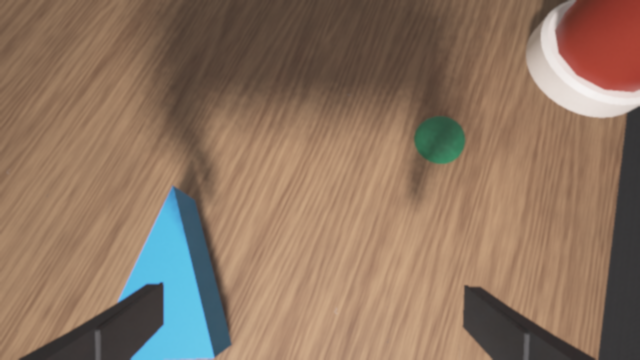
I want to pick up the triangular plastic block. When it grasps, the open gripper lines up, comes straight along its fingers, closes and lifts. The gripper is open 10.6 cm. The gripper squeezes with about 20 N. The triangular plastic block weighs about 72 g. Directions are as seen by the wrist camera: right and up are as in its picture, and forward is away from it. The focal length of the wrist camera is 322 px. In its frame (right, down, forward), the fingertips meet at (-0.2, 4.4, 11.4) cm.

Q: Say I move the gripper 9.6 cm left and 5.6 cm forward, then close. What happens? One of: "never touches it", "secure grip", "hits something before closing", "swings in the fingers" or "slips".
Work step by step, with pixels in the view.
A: Open fingertips: (32, 262) and (234, 264)
Their height above the table: 2.4 cm
Way in: clear.
The fingers overlap it by 1.3 cm from their tips.
Width at the pads: 3.3 cm
Once gripped, the pads press on it about 20° from head-on.
Weight: about 72 g
Center of mass: (174, 294)
The pads can hold that.
Answer: secure grip
